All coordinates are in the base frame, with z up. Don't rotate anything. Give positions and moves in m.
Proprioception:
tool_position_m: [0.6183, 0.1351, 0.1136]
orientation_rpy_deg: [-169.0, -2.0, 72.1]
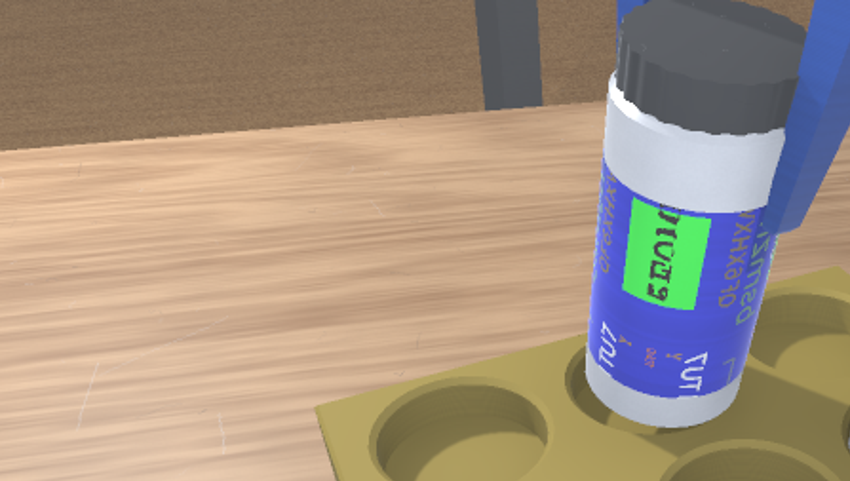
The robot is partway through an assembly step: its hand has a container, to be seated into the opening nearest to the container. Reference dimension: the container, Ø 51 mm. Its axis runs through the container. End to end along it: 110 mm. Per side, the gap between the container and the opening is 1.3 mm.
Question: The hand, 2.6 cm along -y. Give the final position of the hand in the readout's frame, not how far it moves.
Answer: [0.6183, 0.1091, 0.1136]
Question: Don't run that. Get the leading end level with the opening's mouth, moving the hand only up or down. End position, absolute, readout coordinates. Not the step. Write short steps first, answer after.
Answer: Now at [0.6183, 0.1351, 0.1136]
Move by [0.0000, 0.0000, -0.0037]
x: 0.6183 + 0.0000 = 0.6183
y: 0.1351 + 0.0000 = 0.1351
z: 0.1136 - 0.0037 = 0.1099
Answer: [0.6183, 0.1351, 0.1099]
